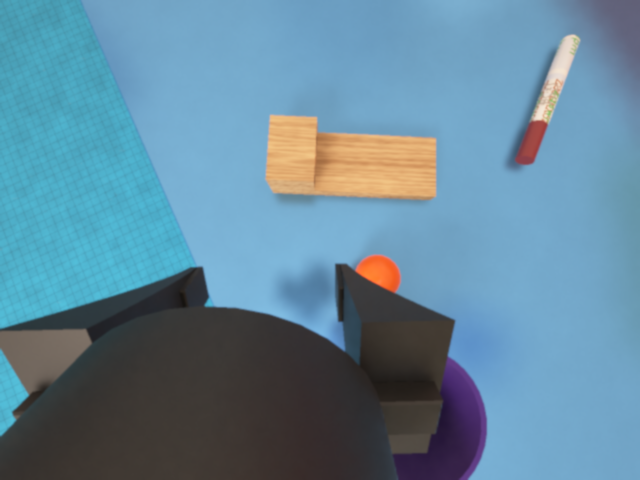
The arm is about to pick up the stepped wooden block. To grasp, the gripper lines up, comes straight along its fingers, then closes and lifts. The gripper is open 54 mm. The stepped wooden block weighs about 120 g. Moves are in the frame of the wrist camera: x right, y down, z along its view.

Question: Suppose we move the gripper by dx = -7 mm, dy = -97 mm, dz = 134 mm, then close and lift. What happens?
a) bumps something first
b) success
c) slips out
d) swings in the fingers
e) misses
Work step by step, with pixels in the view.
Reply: Open fingertips: (259, 150) and (319, 149)
Their height above the table: 33 mm
Way in: clear.
The fingers overlap it by 14 mm from their tips.
Width at the pads: 42 mm
Once gripped, the pads press on it head-on.
Weight: about 120 g
Center of mass: (334, 162)
The pads can hold that.
Answer: b

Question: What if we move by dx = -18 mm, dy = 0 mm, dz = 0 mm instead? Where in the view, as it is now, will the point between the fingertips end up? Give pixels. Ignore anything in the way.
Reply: (227, 280)

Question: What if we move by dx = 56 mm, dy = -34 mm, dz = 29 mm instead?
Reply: (386, 206)

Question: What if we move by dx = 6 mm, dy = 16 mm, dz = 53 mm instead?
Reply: (295, 295)

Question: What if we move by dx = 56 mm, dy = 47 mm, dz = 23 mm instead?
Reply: (390, 367)

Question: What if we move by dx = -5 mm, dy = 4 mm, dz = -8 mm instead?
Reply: (254, 294)

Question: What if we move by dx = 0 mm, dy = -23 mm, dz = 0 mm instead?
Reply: (270, 225)

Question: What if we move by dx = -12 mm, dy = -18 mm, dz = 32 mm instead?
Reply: (258, 238)

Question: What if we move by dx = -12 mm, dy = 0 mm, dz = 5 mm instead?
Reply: (245, 278)
